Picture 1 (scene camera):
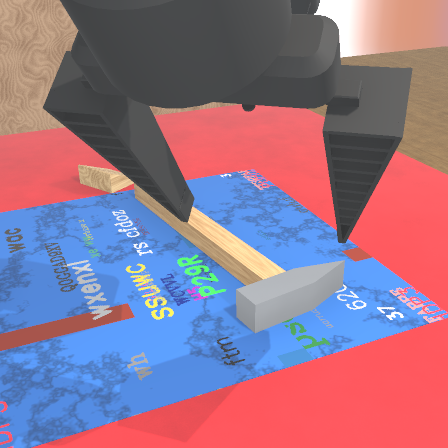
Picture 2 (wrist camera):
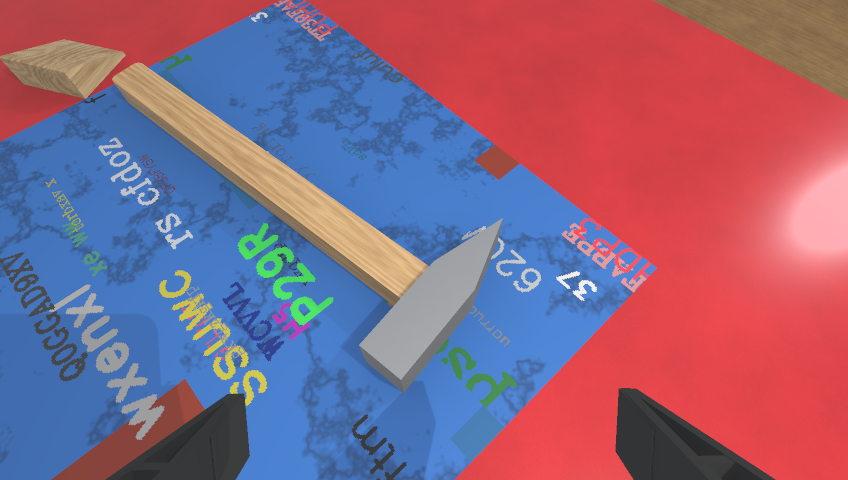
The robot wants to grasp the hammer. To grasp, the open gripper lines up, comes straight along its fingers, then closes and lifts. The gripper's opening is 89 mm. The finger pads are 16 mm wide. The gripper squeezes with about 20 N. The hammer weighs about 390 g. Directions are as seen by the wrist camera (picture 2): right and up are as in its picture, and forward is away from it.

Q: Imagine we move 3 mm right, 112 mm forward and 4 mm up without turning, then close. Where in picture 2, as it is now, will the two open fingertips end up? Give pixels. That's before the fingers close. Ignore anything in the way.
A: [340, 326] and [528, 323]

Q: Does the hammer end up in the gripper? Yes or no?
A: Yes

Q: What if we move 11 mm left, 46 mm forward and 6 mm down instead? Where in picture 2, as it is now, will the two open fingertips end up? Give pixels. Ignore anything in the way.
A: [264, 391] and [529, 388]

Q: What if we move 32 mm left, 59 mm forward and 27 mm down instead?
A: [219, 437] and [464, 434]

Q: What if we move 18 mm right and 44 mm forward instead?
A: [349, 374] and [618, 370]

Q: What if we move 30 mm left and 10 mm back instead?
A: [94, 442] and [496, 436]

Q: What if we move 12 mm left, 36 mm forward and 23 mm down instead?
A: [251, 453] and [532, 450]

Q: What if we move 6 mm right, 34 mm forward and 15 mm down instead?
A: [305, 432] and [590, 428]

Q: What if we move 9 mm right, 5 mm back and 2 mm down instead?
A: [280, 443] and [666, 438]

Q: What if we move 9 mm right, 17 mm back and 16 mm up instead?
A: [258, 379] and [692, 373]
